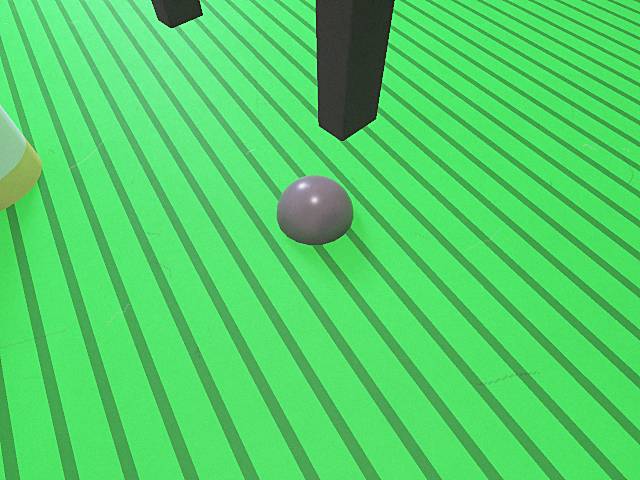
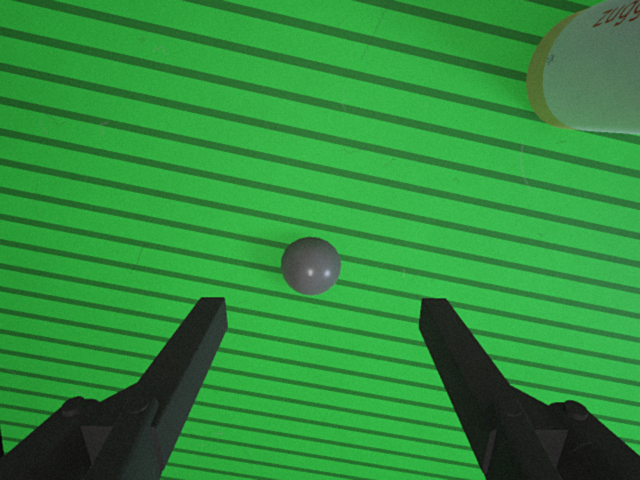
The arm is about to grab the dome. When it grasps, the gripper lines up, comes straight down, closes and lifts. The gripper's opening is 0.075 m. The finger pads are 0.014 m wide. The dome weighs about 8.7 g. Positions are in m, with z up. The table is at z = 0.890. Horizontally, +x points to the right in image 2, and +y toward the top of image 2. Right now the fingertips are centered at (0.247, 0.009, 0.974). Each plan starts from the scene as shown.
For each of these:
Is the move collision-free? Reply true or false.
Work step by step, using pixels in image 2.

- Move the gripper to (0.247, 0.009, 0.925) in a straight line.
Path of the gripper's tip: (323, 313) to (323, 262)
Height above the table: 0.084 m to 0.035 m
Nothing is in the way.
Answer: true

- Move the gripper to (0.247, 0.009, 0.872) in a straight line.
Path of the gripper's tip: (323, 313) to (323, 230)
Height above the table: 0.084 m to -0.018 m
After 0.084 m, a finger hits the table at (385, 229).
Answer: false
